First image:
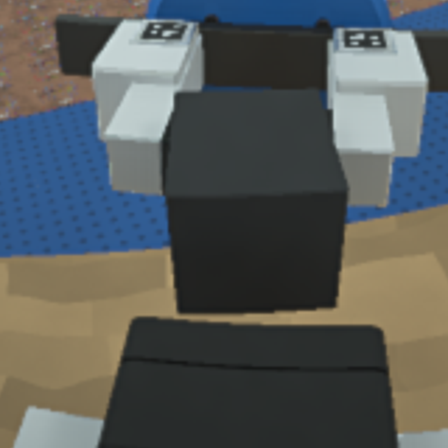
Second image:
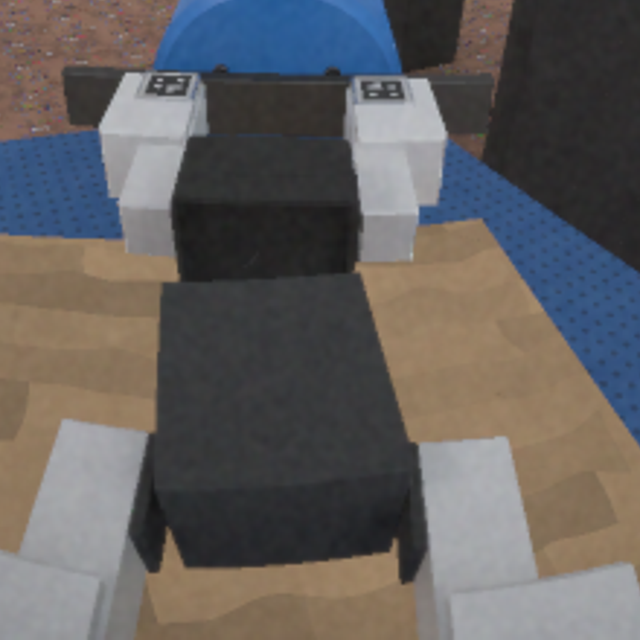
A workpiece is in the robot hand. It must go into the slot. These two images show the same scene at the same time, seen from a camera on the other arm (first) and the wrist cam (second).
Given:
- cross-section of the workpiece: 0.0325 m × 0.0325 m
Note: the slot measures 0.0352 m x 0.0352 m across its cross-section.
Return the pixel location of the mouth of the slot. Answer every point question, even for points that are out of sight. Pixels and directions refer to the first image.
[256, 393]
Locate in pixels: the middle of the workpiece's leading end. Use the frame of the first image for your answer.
[257, 260]
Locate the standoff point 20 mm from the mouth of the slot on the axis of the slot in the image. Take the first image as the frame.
[261, 308]
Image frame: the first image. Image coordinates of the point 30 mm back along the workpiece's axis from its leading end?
[248, 169]
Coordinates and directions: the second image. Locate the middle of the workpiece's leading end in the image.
[263, 338]
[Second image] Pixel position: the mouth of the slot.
[265, 267]
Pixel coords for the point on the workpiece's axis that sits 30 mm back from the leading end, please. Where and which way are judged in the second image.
[281, 482]
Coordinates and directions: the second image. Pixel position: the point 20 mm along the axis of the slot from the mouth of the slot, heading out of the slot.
[260, 337]
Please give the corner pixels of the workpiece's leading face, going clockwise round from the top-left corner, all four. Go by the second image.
[164, 282], [357, 272], [347, 379], [183, 390]
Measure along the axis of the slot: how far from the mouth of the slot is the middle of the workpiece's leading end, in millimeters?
26 mm
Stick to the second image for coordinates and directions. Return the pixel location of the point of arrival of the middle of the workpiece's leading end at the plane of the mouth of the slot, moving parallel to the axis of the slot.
[269, 243]
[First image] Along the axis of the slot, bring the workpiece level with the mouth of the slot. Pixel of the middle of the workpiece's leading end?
[249, 369]
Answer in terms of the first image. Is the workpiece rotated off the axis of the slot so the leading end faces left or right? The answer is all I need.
right
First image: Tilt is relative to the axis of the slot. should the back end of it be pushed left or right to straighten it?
right
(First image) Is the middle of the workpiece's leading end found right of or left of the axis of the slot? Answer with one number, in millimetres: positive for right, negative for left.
-1
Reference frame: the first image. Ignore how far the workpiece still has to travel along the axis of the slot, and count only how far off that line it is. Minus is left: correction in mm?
1 mm
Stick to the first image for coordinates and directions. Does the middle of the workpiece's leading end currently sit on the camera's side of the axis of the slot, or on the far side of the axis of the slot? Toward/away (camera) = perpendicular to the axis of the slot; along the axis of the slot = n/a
camera's side
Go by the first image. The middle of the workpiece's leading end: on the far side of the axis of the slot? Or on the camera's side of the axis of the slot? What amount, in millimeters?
camera's side, 7 mm
